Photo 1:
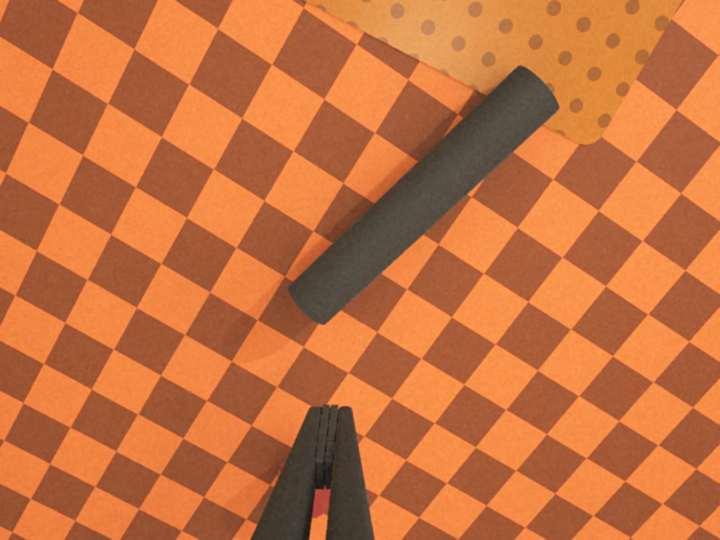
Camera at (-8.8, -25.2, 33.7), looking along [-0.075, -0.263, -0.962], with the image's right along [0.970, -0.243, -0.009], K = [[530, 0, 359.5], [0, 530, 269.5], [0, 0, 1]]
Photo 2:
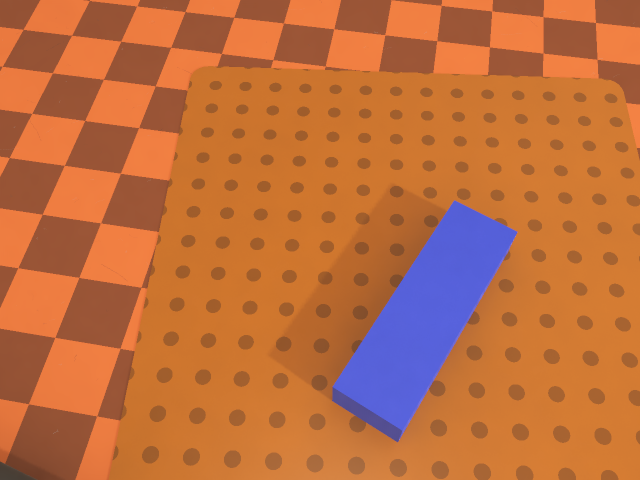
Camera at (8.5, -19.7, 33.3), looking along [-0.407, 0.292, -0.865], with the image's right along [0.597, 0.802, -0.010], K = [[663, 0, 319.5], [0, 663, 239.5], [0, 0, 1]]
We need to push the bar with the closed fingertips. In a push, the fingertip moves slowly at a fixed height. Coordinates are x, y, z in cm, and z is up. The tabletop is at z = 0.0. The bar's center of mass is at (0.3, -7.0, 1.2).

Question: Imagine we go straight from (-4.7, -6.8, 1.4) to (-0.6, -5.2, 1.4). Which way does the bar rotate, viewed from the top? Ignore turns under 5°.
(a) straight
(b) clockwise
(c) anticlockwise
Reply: b
